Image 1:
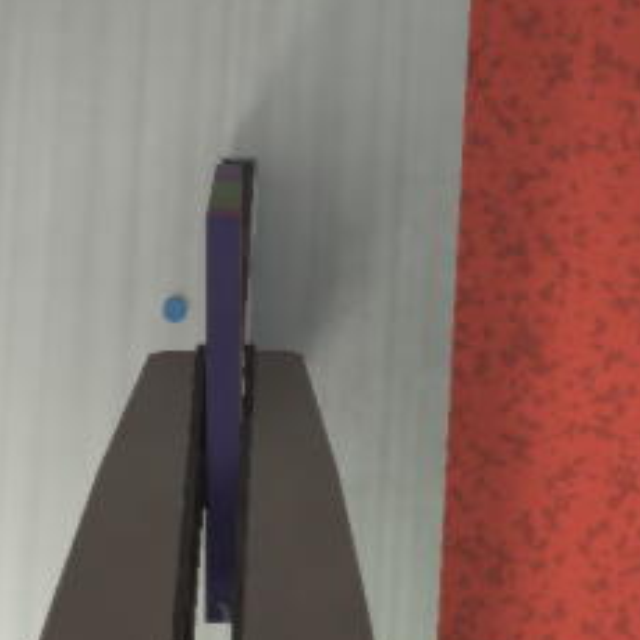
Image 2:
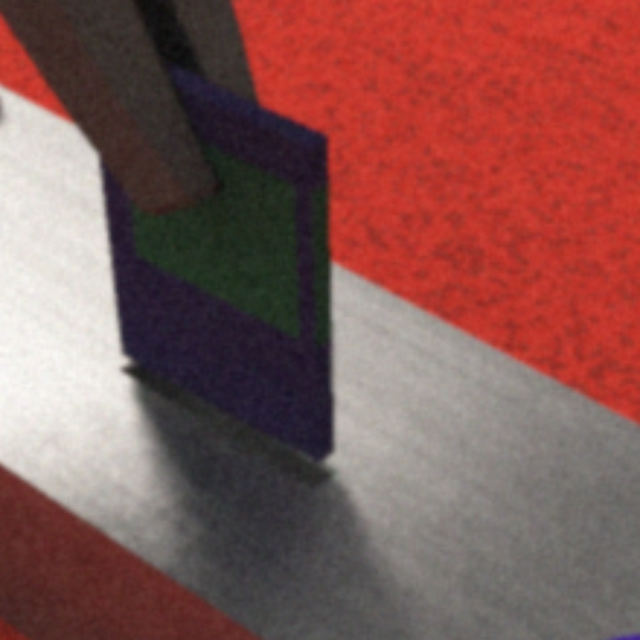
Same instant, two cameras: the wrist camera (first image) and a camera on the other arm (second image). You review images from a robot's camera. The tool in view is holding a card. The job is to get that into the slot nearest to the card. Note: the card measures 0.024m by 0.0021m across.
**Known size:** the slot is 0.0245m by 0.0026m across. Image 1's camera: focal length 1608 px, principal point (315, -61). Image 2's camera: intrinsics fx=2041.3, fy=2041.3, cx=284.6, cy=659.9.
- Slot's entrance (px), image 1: (230, 312)
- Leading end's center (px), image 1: (229, 315)
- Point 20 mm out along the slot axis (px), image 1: (215, 372)
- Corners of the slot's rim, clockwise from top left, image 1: (223, 159), (254, 161), (237, 465), (205, 464)
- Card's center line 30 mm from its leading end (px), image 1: (223, 411)
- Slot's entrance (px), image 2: (225, 418)
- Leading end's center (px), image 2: (225, 403)
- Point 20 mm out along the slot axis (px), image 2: (216, 228)
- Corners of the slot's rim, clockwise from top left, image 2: (123, 369), (143, 357), (333, 471), (313, 485)
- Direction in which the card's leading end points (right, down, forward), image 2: [0.03, 0.68, 0.73]
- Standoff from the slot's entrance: 1.8 mm
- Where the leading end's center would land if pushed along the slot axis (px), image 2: (226, 419)
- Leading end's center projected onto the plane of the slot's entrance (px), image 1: (230, 310)
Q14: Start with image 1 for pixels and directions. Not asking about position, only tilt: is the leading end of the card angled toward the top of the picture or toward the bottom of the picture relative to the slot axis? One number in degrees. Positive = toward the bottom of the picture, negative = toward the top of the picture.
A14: 0.8
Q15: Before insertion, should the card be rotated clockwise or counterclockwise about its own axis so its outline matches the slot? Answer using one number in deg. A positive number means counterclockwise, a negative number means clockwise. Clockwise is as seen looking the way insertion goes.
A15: -3.1
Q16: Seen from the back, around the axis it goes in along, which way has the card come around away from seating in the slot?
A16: Counterclockwise
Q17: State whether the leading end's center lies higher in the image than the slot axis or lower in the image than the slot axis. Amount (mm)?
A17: Higher, 0.1 mm
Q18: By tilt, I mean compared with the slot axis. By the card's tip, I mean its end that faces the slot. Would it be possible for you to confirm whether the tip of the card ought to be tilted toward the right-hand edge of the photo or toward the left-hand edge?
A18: It ought to be tilted toward the right-hand edge.
